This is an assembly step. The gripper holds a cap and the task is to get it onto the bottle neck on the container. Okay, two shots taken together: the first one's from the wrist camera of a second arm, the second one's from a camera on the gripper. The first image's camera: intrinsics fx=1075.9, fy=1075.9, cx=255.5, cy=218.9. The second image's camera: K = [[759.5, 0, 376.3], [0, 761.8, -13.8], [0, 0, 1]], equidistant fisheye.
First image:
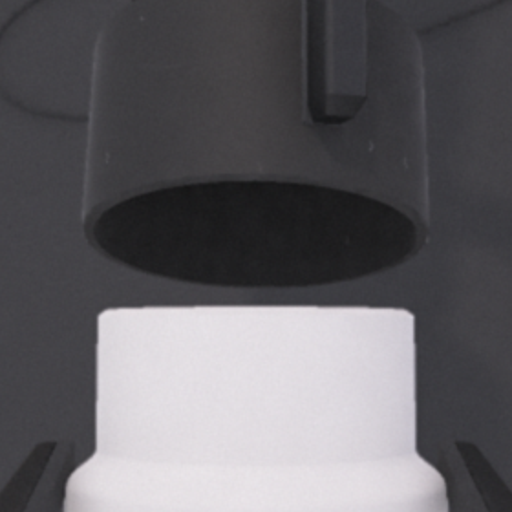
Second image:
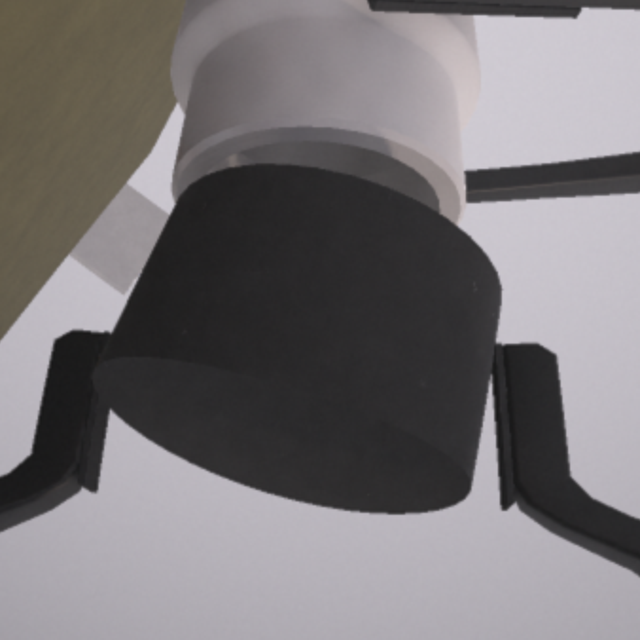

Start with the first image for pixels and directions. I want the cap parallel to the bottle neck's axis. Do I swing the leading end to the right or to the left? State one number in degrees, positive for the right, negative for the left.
1

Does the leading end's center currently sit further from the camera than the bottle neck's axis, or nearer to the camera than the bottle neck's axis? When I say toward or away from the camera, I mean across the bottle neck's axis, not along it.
nearer

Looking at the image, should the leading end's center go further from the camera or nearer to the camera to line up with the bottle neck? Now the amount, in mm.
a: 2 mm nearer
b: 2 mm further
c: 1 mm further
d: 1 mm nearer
b

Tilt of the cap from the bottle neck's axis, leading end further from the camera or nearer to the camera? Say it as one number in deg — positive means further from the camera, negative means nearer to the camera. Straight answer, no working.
-14

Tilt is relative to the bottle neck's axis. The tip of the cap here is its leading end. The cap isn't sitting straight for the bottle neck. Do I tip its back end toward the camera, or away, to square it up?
Toward
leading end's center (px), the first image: (255, 240)
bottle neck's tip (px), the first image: (256, 311)
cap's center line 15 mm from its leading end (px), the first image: (257, 138)
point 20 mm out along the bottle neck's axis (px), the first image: (256, 165)
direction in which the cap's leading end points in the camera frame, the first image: [-0.02, 0.94, -0.34]
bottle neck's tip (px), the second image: (317, 212)
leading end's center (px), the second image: (331, 274)
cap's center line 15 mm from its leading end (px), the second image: (301, 370)
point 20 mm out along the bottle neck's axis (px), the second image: (311, 343)
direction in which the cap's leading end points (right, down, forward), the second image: [0.22, -0.58, 0.78]
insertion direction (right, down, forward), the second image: [0.00, -0.67, 0.75]
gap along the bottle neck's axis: 9 mm
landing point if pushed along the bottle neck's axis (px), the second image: (334, 216)
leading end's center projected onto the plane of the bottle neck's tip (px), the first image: (255, 311)
